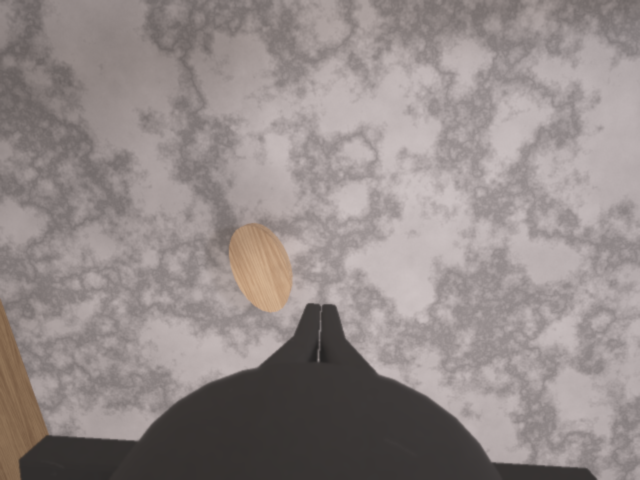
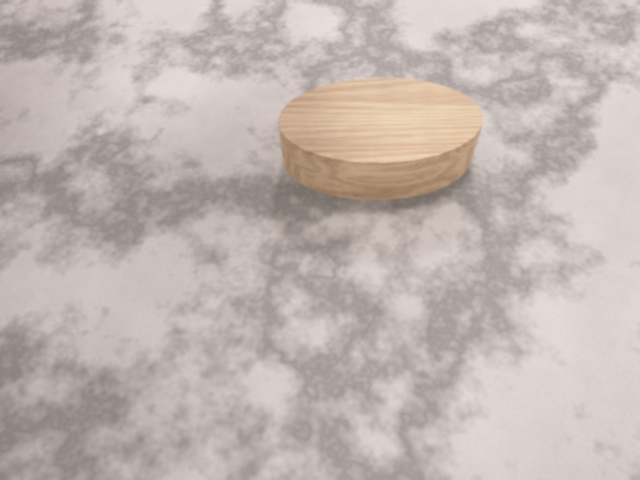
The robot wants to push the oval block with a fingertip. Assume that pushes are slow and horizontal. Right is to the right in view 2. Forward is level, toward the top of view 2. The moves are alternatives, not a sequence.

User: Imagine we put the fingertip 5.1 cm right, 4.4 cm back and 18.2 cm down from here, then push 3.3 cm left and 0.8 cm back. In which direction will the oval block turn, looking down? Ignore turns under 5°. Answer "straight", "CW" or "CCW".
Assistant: straight

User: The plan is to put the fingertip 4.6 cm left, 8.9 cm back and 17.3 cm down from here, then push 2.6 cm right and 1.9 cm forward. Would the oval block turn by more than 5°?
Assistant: No.

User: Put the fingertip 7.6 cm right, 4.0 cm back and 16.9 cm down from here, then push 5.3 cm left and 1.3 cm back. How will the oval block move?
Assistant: It slides along with almost no turn.

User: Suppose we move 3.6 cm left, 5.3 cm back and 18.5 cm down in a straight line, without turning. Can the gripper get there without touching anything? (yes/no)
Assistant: no
